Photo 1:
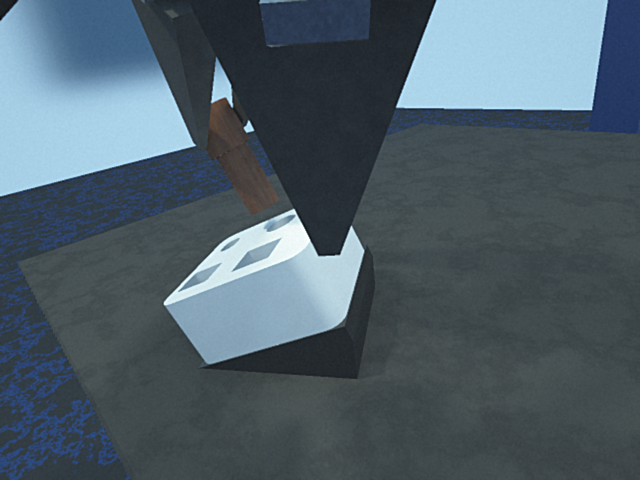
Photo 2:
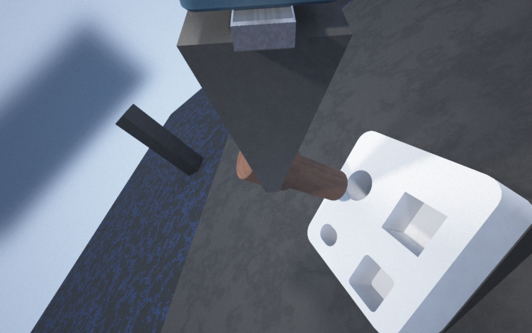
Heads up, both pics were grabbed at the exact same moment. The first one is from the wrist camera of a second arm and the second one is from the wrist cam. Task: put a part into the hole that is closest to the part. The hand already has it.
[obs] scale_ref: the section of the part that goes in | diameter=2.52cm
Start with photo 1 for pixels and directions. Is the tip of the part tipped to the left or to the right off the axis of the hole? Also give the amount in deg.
Right, 1°

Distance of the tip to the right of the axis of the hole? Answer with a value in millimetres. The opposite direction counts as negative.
-4.1

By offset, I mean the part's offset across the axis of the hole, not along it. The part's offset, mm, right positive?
-4.1 mm

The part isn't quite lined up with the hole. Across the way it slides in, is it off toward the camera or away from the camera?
away

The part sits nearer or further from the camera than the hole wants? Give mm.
Further, 9.3 mm.

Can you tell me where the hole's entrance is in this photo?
(280, 223)

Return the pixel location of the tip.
(264, 206)

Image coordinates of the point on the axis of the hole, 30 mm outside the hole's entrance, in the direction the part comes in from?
(261, 188)

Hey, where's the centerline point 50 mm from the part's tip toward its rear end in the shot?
(230, 147)

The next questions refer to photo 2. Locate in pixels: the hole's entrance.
(358, 185)

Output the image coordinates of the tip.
(335, 185)

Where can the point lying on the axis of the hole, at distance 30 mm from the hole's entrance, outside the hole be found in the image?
(331, 175)

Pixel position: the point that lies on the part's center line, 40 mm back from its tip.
(296, 172)

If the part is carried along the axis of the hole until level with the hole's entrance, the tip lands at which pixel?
(348, 189)

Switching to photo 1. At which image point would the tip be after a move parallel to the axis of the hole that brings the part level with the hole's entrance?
(274, 223)
